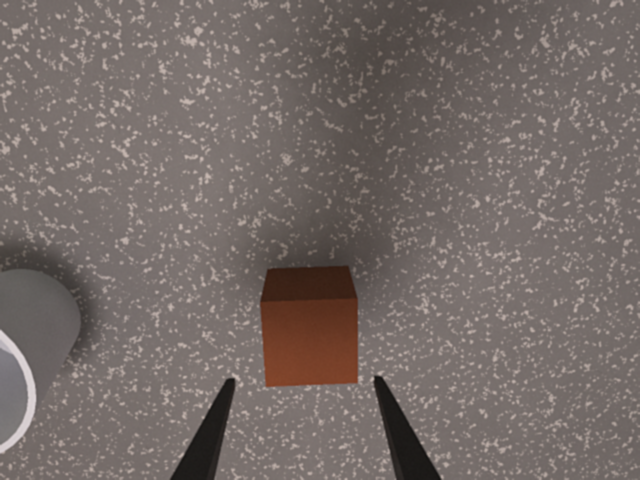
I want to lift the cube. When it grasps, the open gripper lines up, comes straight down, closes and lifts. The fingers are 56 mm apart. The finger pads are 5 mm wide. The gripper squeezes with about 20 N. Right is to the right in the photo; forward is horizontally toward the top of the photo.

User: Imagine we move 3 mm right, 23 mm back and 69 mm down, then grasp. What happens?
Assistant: It's held firmly, and lifts cleanly.

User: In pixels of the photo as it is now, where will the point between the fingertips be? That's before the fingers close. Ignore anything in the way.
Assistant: (309, 345)

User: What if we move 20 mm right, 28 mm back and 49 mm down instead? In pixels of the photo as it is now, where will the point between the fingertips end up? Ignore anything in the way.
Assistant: (342, 371)

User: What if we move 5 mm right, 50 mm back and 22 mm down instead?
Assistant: (316, 443)

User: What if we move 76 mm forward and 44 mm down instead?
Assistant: (303, 177)

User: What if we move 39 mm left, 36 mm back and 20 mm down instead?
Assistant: (221, 423)
